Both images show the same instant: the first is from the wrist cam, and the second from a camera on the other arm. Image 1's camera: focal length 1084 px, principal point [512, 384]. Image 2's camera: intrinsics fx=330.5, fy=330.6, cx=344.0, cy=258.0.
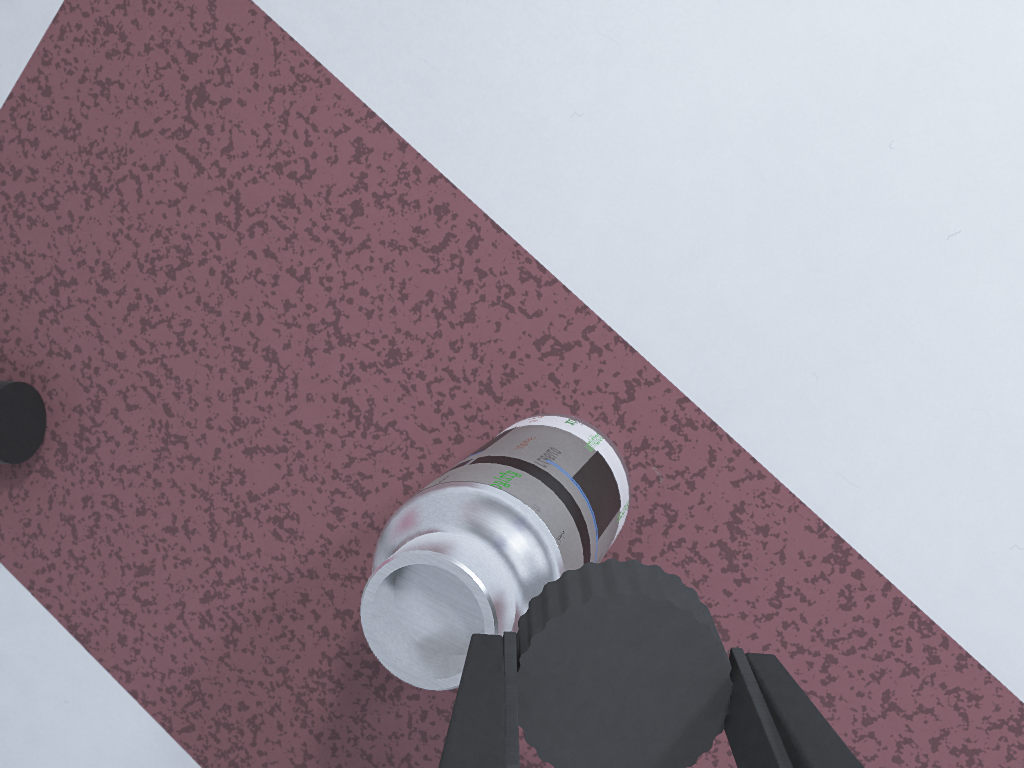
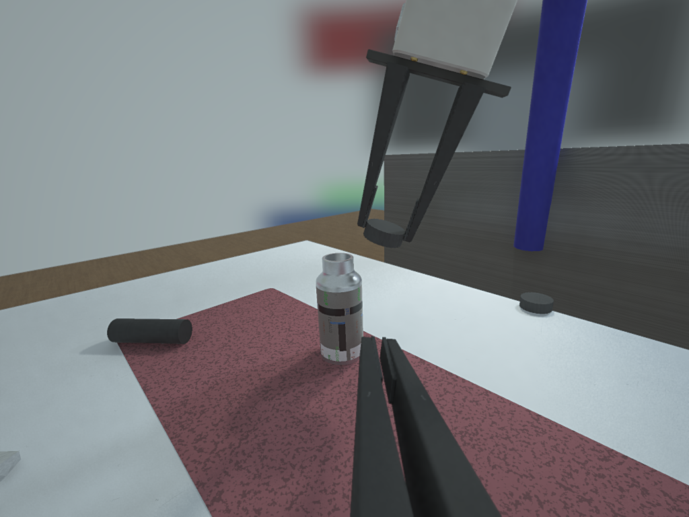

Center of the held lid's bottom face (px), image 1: [615, 653]
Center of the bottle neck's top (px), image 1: [426, 622]
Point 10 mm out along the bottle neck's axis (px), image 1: [407, 642]
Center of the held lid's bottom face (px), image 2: [382, 239]
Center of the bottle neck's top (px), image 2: [337, 257]
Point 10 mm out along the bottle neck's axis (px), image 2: [337, 246]
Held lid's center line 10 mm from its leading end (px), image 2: [385, 228]
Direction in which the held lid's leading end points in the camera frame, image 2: [-0.25, 0.88, 0.40]
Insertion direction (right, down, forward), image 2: [0.04, 0.95, 0.30]
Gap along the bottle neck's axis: 14.6 mm
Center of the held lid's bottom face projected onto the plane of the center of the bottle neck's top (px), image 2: [382, 255]
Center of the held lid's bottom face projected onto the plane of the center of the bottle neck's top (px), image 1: [631, 620]

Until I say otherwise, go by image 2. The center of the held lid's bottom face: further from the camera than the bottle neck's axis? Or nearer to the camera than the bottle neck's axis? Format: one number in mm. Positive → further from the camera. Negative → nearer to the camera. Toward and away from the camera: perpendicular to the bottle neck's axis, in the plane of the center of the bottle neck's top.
+2.2

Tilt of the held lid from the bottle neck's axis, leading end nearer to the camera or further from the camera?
Further

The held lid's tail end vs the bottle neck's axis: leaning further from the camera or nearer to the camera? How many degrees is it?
7° nearer

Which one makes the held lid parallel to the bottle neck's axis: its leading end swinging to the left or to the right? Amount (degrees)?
17° right

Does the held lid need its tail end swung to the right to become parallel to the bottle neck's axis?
No
